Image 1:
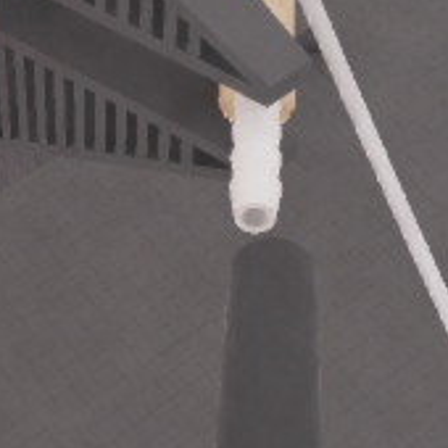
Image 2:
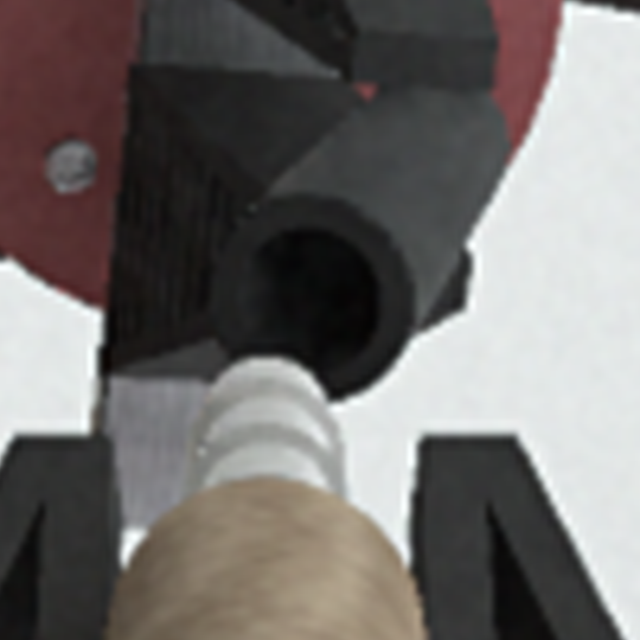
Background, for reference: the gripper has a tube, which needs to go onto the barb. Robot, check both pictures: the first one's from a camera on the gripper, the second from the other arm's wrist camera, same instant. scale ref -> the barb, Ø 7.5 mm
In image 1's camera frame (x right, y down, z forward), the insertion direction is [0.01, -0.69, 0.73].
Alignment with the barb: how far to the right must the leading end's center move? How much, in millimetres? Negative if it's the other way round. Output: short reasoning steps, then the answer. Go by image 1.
Leading end at (273, 273), barb at (254, 217)
Gap along the axis ≈ 12.8 mm
Pushed straight on, it lands at (273, 206)
Its miss has a component of 18.2 px to the right
Scale that way ≈ 7.14 px/mm
Offset = 18.2 / 7.14 = 2.5 mm
Final answer: -2.5
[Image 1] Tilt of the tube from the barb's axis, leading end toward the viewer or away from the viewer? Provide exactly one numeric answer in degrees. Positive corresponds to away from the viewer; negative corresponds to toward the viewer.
11
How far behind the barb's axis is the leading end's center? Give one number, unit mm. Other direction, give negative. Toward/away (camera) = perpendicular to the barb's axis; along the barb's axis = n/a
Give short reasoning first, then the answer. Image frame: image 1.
Image 1: leading end at (273, 273), barb at (254, 217)
Image 2: leading end at (309, 300), barb at (265, 416)
Let g be the gap along the axis, d the offset away from image 1's camera, and s the offset to the right in image 1
s ≈ 2.5 mm
In image 1 it looks 7.2 mm out along the axis: 0.69 g + 0.73 d - 0.01 s = 7.2
In image 2 it looks 2.4 mm across the axis (right is positive): -1.0 d + 0.1 s = 2.4
Solving: g = 12.7 mm, d = -2.2 mm
Final answer: -2.2
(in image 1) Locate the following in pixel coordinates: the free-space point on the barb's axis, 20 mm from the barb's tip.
(252, 326)
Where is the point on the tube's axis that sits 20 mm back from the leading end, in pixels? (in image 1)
(270, 373)
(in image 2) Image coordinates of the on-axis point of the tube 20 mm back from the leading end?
(367, 226)
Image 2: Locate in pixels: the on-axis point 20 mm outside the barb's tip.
(265, 307)
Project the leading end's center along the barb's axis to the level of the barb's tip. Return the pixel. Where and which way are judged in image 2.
(314, 369)
